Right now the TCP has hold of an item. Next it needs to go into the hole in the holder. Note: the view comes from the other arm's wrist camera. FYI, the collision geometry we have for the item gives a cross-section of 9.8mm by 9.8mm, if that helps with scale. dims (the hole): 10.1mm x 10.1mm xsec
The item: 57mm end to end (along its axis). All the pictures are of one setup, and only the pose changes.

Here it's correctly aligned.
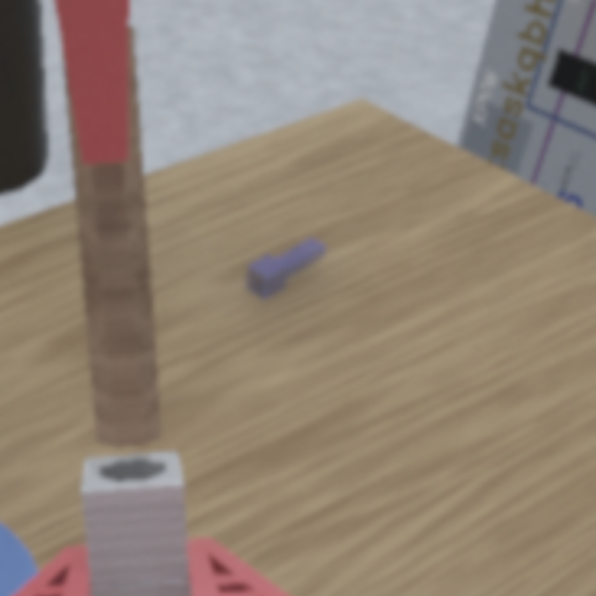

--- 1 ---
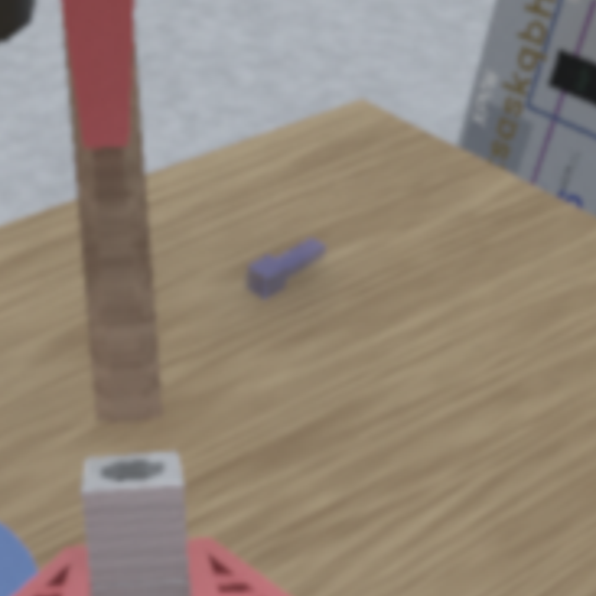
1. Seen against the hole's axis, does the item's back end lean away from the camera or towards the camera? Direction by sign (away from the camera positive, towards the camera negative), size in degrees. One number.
6
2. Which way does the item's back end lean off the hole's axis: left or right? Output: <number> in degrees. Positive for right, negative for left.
0
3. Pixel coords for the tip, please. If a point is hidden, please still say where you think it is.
(129, 416)
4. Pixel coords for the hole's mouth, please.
(131, 469)
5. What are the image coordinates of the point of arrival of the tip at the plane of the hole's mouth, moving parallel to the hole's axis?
(134, 474)
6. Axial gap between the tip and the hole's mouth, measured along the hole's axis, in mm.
9.1 mm

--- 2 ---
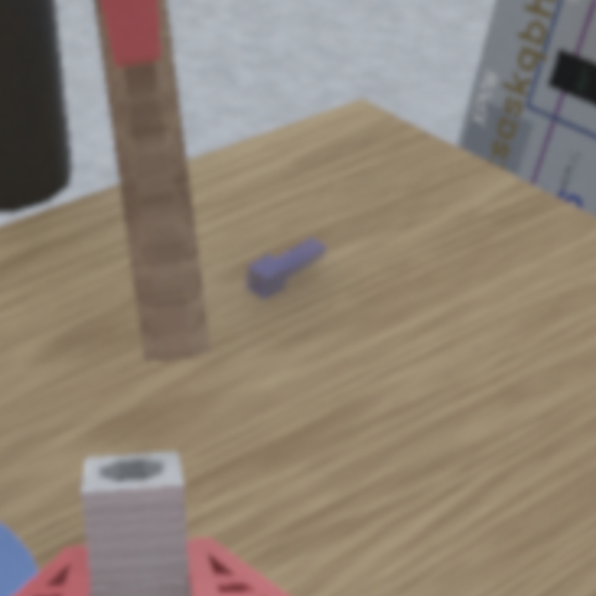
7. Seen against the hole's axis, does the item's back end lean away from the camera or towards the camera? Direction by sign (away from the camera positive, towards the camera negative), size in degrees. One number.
2
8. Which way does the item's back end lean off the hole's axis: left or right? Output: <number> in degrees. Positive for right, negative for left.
-4
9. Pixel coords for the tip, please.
(176, 353)
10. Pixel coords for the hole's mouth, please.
(131, 469)
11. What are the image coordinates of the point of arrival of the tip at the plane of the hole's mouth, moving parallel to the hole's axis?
(183, 463)
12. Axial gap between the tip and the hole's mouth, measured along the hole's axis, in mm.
17.2 mm

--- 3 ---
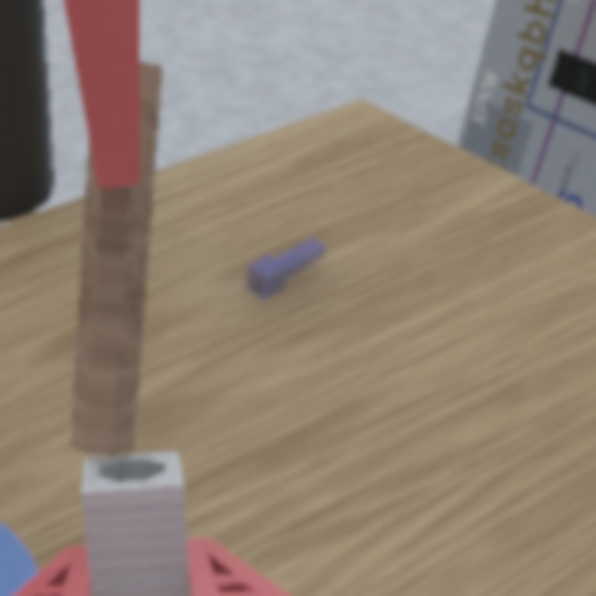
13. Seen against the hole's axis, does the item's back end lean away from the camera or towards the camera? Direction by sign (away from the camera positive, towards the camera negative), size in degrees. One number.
2
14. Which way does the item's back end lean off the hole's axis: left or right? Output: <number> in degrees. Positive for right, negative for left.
8
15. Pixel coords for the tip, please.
(102, 446)
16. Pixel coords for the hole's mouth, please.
(131, 469)
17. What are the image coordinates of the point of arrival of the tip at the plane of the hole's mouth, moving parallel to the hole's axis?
(103, 459)
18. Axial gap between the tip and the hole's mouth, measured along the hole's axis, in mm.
2.1 mm

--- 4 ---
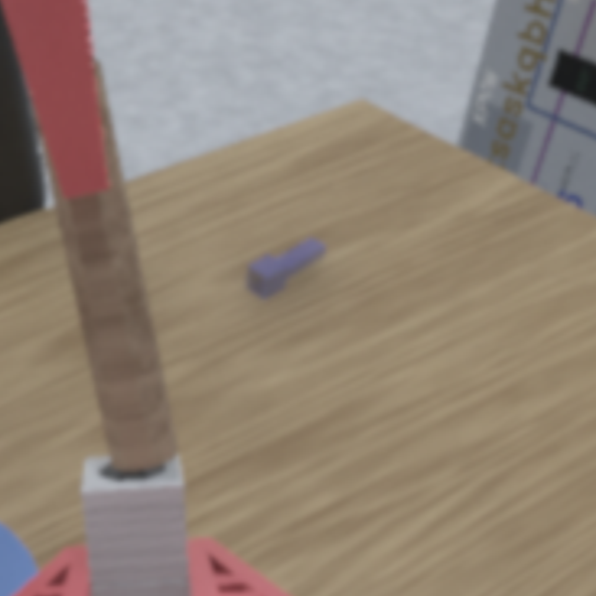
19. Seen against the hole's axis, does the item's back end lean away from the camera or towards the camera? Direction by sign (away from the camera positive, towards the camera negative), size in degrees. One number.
1
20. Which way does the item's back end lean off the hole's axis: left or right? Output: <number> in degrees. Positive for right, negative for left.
-7
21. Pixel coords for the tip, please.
(145, 459)
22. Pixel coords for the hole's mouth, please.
(131, 469)
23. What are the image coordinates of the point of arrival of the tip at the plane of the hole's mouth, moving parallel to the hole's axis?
(146, 468)
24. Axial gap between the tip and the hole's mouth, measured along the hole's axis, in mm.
1.6 mm
